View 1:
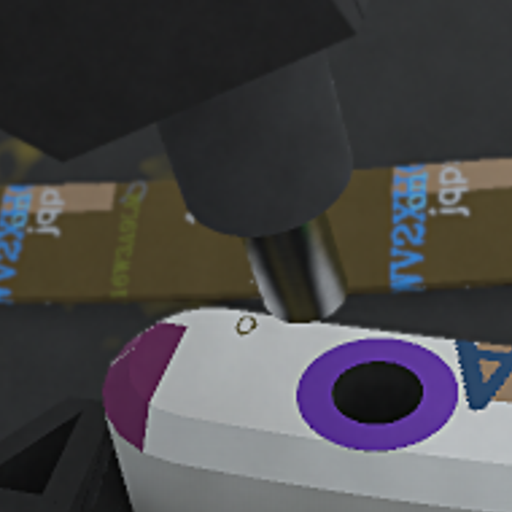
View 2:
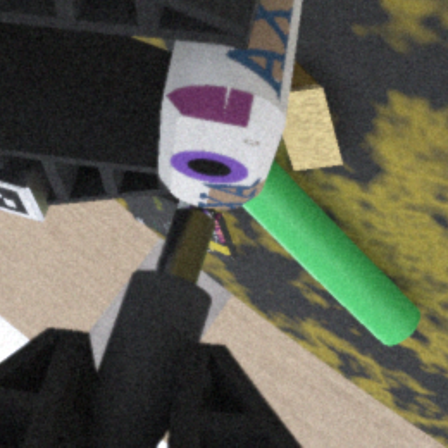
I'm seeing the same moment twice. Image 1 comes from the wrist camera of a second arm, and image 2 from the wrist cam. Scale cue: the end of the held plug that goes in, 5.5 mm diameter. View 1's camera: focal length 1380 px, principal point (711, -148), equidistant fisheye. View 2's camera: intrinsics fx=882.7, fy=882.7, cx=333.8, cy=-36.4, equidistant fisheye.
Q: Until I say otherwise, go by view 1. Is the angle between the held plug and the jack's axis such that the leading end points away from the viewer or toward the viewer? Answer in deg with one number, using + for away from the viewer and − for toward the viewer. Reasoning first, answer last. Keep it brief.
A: If it were straight, the held plug would be seen about 49° from end-on
It's seen about 44° from end-on
Its rear end leans 49 - 44 = 5° toward the viewer, so its leading end points away from the viewer
Answer: 5
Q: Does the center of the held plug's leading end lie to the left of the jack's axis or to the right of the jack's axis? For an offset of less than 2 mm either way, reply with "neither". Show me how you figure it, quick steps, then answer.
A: Leading end at (308, 299), jack at (377, 392)
Gap along the axis ≈ 8.1 mm
Pushed straight in, it lands at (321, 390)
Its miss has a component of 55.6 px to the left
Scale that way ≈ 14.92 px/mm
Offset = 55.6 / 14.92 = 3.7 mm
Answer: Left
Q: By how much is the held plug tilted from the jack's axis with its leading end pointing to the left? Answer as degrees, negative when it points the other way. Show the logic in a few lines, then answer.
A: Leading end at (308, 299)
10 mm back along its center line: (270, 186)
If it were straight, that would be at (293, 172)
The difference has a component of 23.9 px to the left
At about 16.78 px/mm, that's 23.9 / 16.78 = 1.4 mm
Its rear end leans asin(1.4 / 10) = 8° that way, so its leading end points to the right
Answer: -8
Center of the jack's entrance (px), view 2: (209, 167)
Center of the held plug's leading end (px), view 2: (197, 213)
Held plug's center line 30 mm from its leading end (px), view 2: (124, 431)
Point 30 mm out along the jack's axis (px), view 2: (173, 384)
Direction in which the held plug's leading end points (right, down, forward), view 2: [0.21, -0.70, 0.68]
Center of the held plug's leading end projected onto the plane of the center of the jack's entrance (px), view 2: (206, 156)
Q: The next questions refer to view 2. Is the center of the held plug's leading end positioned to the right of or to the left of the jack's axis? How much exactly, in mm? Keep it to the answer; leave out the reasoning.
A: Left, 0.5 mm
